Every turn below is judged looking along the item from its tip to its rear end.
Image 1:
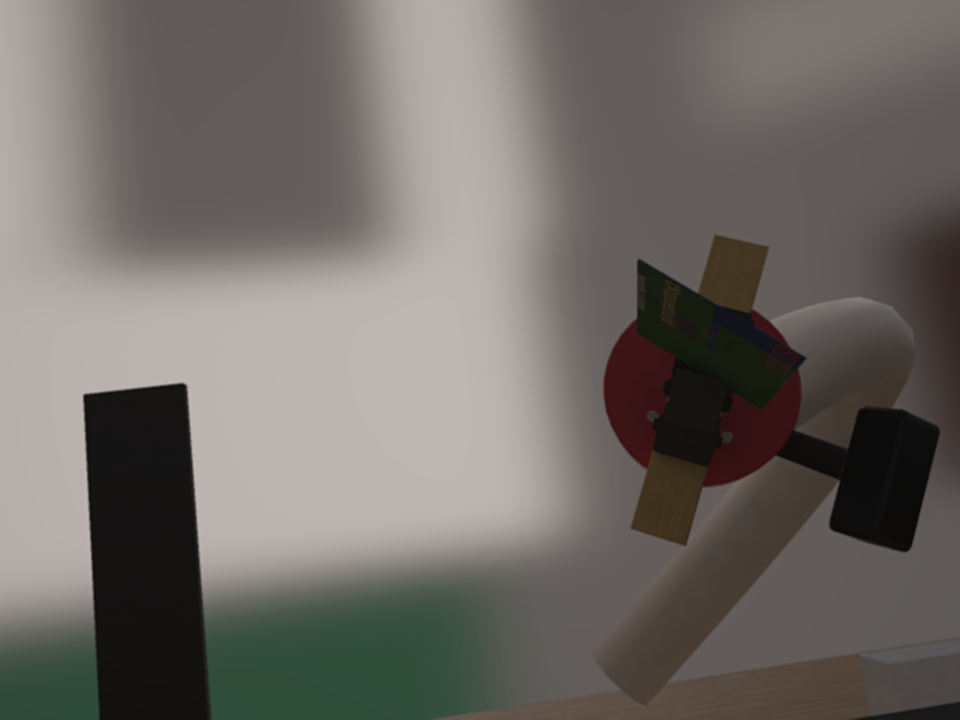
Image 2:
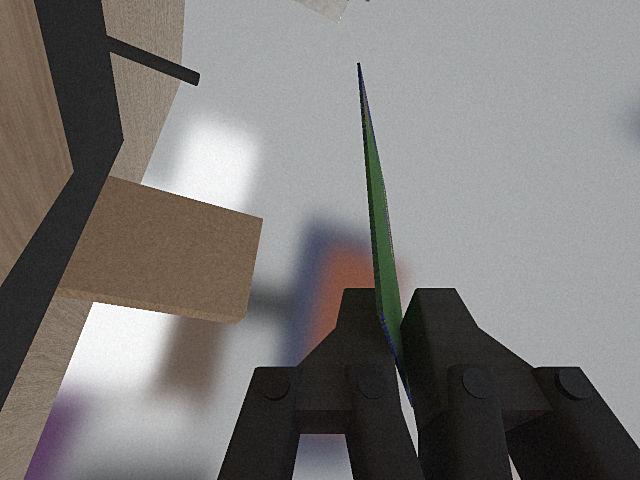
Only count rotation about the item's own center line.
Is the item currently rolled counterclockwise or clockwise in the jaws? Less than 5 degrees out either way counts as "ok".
Clockwise
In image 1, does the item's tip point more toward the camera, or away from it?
Toward
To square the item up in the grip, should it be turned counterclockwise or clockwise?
Counterclockwise
